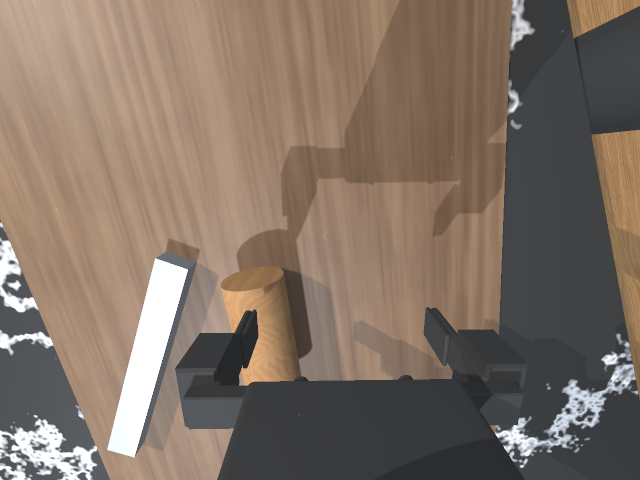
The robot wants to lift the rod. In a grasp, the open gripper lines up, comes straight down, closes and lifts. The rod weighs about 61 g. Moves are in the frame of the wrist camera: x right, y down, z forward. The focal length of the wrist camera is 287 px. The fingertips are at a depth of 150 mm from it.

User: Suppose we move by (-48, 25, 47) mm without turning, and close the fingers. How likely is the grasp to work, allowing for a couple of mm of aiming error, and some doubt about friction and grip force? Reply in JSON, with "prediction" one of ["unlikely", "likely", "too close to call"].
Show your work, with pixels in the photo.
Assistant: Open fingertips: (202, 340) and (329, 338)
Their height above the table: 18 mm
Way in: clear.
The fingers overlap it by 21 mm from their tips.
Width at the pads: 41 mm
Once gripped, the pads press on it about 5° from head-on.
Weight: about 61 g
Center of mass: (264, 334), 5 mm horizontally from the middle of where it's gripped
The pads can hold that.
Answer: {"prediction": "likely"}

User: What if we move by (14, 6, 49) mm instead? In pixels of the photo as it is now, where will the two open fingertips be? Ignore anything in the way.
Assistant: (293, 311) and (419, 310)

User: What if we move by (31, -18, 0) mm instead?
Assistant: (316, 288) and (483, 285)

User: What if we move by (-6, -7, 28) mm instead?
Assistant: (258, 299) and (398, 297)

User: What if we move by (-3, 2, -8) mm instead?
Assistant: (248, 331) and (424, 329)

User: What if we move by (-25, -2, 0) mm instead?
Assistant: (209, 319) and (375, 317)

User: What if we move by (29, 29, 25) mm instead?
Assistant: (314, 358) and (456, 356)

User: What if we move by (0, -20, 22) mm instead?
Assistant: (265, 279) and (411, 277)
